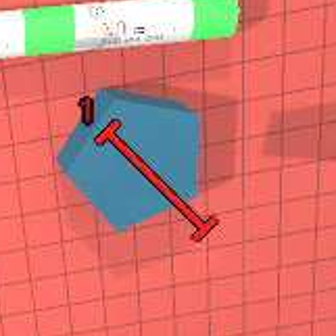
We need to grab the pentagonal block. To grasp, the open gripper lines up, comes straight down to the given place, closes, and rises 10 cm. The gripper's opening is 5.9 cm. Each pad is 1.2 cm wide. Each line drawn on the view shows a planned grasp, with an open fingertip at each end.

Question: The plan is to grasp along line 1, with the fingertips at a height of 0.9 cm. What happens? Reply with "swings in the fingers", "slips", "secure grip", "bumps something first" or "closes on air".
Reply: bumps something first
